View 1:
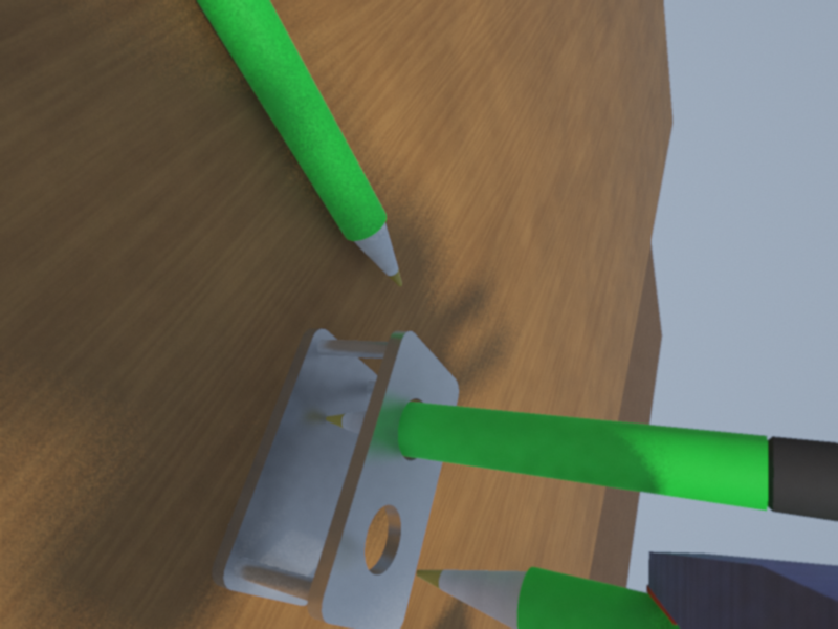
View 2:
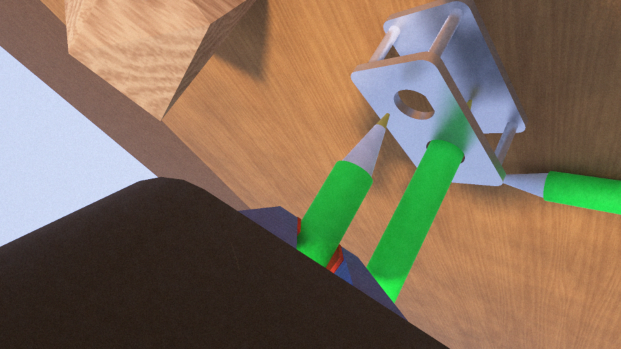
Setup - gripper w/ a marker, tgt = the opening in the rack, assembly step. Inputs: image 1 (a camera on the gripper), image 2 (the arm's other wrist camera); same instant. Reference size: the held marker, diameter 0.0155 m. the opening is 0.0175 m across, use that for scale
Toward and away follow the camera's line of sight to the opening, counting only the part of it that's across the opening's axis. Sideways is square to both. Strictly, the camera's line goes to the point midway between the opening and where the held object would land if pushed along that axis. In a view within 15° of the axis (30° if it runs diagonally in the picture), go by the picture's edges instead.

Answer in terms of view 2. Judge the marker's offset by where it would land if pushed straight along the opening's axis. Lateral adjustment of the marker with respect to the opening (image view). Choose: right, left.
Right
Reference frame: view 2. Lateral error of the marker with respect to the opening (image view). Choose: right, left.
Left
